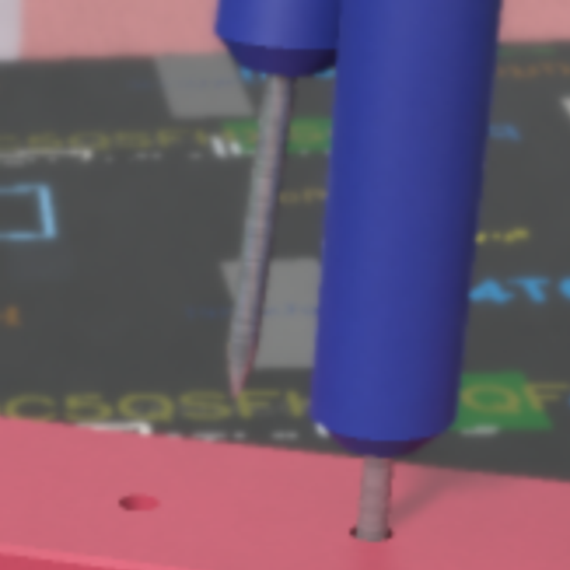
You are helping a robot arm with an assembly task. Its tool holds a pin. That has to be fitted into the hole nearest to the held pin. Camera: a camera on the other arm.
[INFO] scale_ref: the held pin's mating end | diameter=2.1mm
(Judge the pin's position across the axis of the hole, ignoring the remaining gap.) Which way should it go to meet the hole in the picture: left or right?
Left
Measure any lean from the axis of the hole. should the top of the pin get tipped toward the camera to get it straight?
yes
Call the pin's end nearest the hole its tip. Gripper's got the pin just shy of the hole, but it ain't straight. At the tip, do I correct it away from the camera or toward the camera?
Away
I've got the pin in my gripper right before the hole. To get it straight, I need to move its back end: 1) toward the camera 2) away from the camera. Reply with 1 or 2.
1
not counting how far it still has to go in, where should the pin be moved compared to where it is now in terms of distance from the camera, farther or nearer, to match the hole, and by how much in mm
nearer, 1.3 mm
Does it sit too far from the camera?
Yes.
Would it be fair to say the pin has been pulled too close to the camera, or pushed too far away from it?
pushed
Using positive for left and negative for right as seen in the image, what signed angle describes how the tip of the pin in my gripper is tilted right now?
5°
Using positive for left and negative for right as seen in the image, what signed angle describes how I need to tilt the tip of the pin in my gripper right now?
-5°
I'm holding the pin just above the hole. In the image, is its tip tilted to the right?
No
